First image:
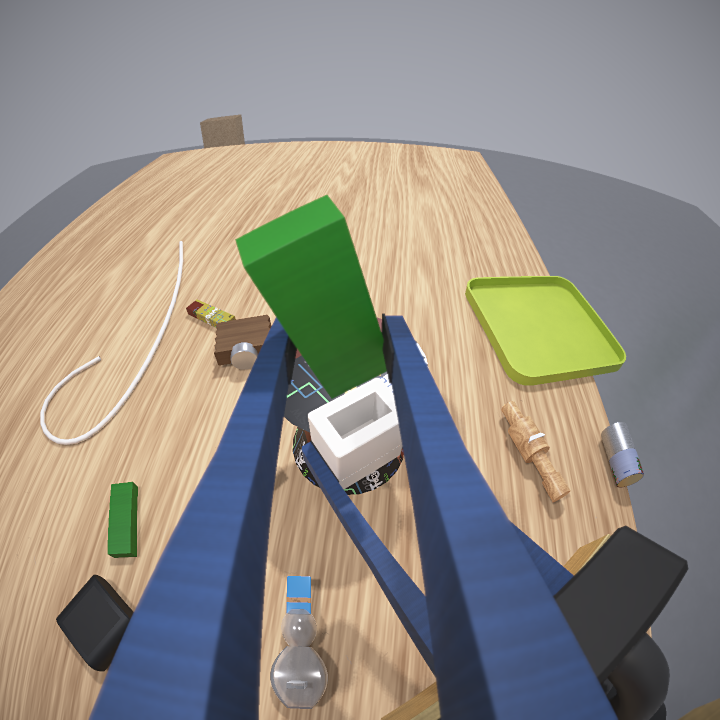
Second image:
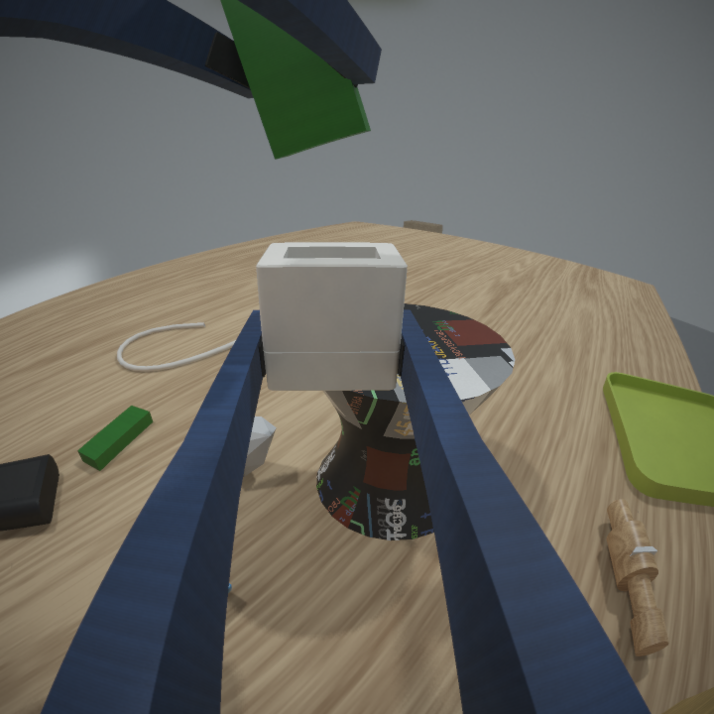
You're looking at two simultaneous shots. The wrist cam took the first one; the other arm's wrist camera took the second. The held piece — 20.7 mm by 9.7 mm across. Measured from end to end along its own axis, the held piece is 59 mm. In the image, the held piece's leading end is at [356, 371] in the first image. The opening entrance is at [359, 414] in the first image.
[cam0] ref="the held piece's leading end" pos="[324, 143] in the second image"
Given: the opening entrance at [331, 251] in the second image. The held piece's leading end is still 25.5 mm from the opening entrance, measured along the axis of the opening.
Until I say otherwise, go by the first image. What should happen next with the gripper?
Swing the held piece's back end 14° right and 11° to the far side, pivoting on its tip. Roll it 11° counterclockwise, as seen from its back end. Move the held piece 1.9 mm right and 0.9 mm to the far side. Then slide it straight in.

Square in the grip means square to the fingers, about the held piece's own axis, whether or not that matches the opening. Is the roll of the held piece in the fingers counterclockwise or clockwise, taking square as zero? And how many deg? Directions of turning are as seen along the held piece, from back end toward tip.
counterclockwise, 22°
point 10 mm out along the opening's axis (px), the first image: [360, 398]
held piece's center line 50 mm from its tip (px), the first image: [301, 258]
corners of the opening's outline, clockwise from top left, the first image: [326, 417], [375, 391], [392, 411], [342, 439]
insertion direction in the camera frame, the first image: [-0.03, 0.66, 0.75]
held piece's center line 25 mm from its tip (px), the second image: [291, 45]
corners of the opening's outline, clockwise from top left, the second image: [288, 246], [375, 247], [380, 258], [282, 258]
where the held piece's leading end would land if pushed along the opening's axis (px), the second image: [323, 251]
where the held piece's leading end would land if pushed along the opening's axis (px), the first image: [354, 416]
